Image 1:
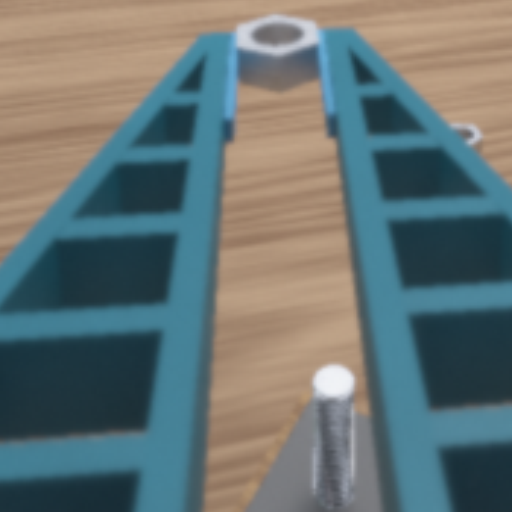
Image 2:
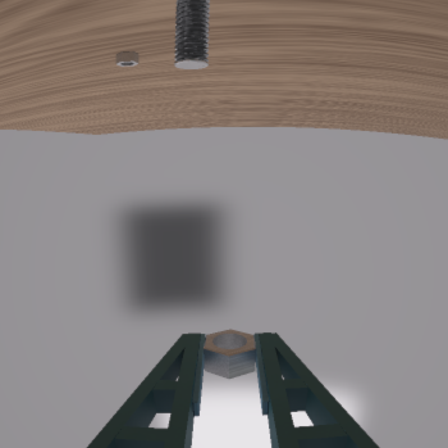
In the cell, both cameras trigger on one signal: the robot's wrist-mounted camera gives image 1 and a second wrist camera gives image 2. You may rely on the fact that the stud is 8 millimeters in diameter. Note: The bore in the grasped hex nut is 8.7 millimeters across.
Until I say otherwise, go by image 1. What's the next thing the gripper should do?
Move the grasped hex nut 8.5 mm right and 0.6 mm to the far side. Then guide it straight on.

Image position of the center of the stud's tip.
[333, 380]

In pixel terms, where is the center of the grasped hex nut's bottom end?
[278, 71]

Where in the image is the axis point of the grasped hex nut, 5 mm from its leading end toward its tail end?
[277, 44]

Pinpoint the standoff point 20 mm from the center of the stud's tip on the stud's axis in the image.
[332, 295]

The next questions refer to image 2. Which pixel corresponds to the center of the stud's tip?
[191, 65]

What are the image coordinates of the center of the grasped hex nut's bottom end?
[229, 340]

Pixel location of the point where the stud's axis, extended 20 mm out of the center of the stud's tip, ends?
[191, 151]

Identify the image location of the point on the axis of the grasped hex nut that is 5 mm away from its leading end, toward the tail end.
[230, 358]

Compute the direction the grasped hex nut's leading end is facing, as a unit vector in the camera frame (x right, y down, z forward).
[0.01, -0.96, -0.29]

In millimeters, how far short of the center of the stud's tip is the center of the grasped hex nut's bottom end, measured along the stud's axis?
66.5 mm

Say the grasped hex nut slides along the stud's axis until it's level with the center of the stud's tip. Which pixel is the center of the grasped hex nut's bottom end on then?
[229, 64]

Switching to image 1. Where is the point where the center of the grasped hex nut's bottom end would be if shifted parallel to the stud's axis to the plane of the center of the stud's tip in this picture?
[288, 385]
